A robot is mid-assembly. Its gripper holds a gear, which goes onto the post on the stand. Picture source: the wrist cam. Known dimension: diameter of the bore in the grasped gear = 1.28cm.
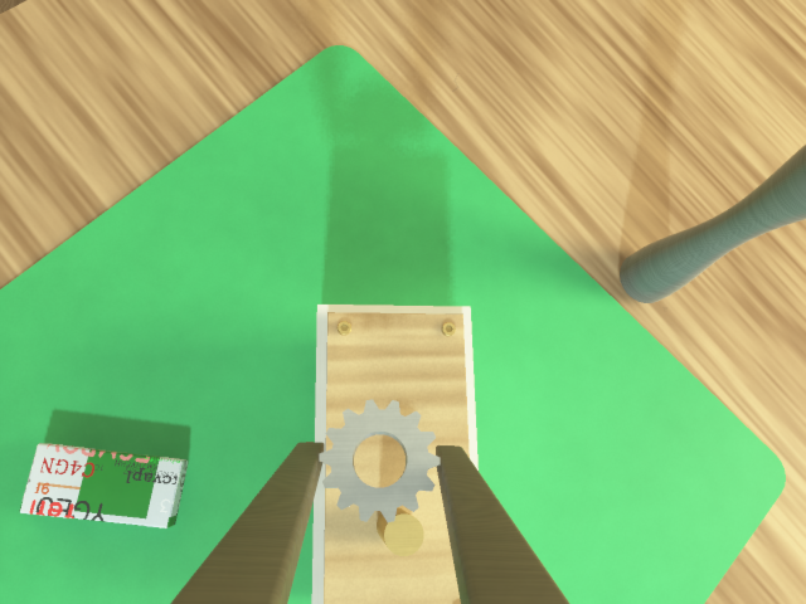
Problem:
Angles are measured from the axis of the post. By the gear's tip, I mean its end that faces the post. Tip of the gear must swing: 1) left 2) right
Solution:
1
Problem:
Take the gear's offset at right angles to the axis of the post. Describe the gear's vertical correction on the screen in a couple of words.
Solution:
Move it down
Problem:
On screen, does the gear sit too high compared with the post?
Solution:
Yes
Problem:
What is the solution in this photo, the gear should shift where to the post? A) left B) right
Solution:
B
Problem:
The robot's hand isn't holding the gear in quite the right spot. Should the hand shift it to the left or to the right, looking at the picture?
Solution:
It should shift it to the right.
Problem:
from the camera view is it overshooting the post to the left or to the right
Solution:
to the left
